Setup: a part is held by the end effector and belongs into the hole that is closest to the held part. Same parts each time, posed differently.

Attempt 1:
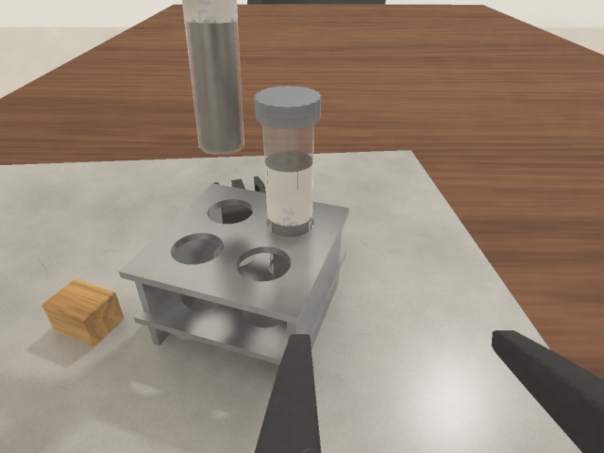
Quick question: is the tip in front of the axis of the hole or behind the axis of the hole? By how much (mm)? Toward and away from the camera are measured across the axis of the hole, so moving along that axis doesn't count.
behind, 7 mm

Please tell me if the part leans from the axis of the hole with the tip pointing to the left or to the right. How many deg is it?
left, 1.7 degrees

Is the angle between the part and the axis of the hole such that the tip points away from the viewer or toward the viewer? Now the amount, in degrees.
toward, 2.8 degrees

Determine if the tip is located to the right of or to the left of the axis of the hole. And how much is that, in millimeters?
0 mm

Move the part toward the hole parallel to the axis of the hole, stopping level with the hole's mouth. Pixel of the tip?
(228,202)

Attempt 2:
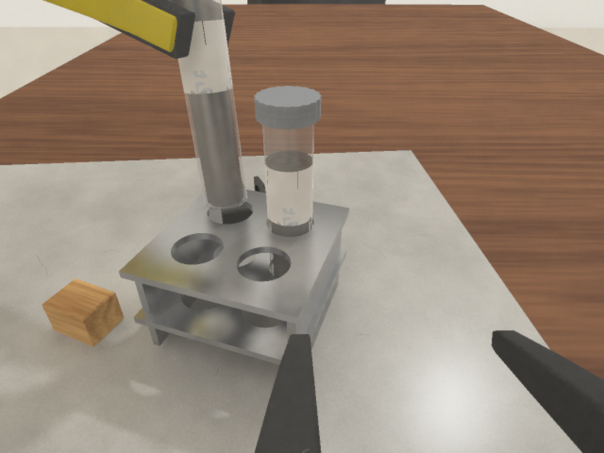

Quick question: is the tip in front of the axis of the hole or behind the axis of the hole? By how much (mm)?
behind, 3 mm

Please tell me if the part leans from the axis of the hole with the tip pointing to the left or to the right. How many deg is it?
right, 2.0 degrees

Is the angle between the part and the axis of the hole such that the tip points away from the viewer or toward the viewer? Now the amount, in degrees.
toward, 8.1 degrees

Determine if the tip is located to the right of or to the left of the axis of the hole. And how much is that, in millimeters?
left, 1 mm

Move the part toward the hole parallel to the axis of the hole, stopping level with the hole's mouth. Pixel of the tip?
(227,207)
